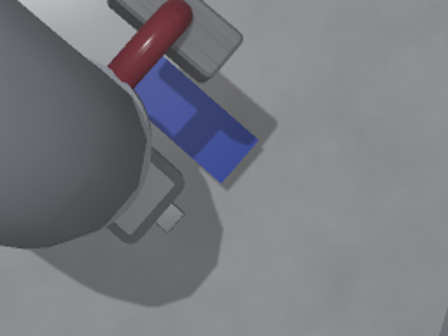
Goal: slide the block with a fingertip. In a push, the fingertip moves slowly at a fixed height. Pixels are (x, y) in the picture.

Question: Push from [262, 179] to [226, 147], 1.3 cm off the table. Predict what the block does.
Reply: It slides along with almost no turn.
